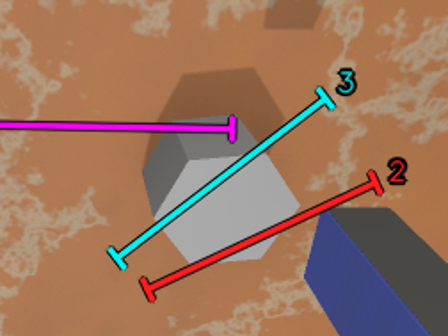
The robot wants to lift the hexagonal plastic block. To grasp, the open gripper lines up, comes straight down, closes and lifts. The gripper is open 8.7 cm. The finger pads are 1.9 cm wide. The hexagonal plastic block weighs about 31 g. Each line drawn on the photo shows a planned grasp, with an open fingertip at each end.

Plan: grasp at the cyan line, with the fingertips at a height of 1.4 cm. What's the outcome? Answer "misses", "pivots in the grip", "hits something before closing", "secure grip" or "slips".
secure grip
